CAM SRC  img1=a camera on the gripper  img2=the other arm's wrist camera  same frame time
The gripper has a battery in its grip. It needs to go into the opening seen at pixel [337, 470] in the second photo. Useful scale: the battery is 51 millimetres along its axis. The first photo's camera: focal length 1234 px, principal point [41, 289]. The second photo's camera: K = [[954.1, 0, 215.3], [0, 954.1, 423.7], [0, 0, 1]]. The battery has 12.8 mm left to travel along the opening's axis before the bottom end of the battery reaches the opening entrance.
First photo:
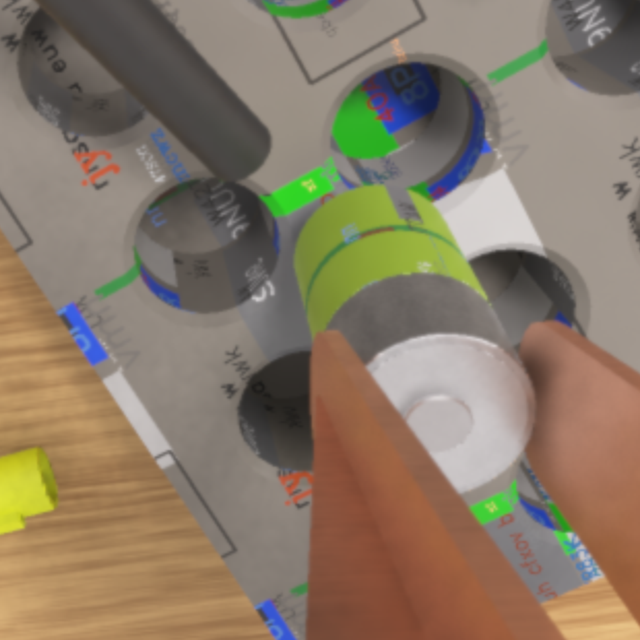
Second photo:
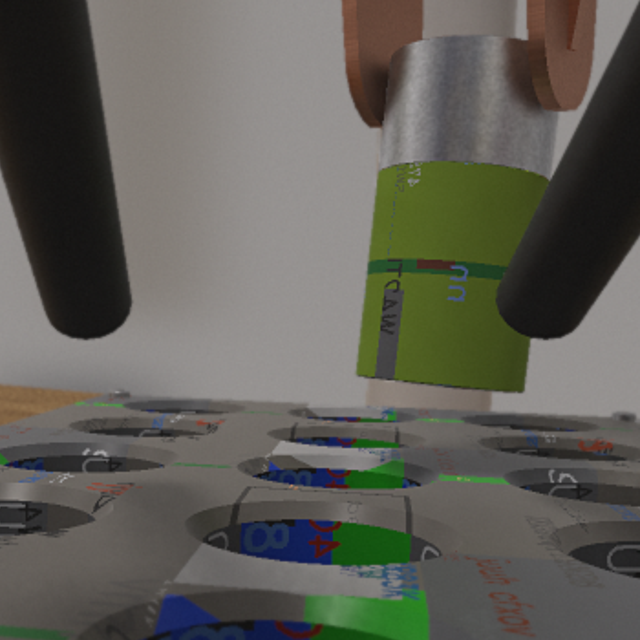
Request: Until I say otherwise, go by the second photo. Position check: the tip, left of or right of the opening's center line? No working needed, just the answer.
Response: right
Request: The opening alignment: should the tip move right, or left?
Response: left
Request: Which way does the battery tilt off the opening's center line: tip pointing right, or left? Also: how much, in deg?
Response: left, 3 deg
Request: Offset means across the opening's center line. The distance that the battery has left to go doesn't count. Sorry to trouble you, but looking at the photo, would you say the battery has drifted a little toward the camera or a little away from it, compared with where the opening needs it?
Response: away
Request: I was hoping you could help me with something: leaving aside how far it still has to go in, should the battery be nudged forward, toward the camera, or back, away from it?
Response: forward
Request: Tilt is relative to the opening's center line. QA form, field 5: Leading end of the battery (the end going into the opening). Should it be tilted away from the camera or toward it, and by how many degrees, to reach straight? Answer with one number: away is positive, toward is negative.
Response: 3°
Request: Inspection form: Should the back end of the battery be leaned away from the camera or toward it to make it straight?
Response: The back end should be leaned 3° toward the camera.
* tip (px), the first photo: [372, 255]
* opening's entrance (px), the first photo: [410, 140]
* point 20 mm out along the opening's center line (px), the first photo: [439, 176]
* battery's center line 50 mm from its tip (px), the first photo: [436, 420]
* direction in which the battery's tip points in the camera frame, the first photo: [0.07, -0.46, 0.88]
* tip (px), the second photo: [438, 385]
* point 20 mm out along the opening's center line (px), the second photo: [343, 338]
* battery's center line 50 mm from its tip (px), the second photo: [475, 61]
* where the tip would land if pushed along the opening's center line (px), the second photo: [433, 465]
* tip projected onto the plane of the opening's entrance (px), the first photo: [357, 228]
